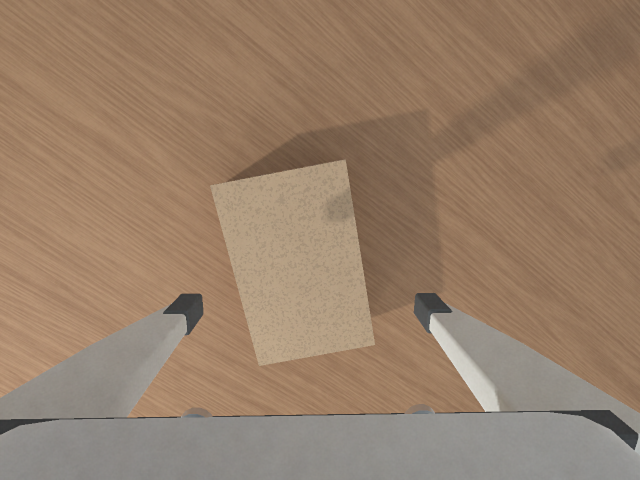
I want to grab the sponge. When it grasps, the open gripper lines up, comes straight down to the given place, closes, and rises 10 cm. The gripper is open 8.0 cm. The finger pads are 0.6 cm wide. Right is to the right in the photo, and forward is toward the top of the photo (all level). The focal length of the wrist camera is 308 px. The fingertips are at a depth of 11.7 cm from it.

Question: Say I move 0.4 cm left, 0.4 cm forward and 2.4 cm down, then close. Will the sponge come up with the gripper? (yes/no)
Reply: no
